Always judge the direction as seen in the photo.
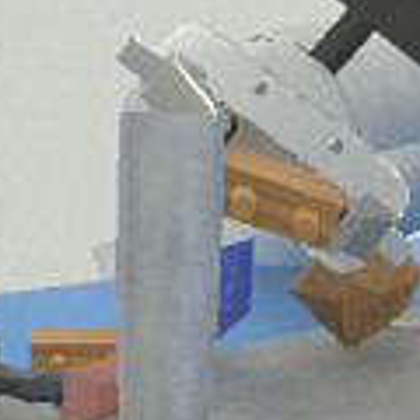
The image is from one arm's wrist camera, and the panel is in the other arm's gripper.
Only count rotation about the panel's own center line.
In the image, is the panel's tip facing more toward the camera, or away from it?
Toward

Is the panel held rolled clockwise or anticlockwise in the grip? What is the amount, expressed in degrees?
Anticlockwise, 16.6°
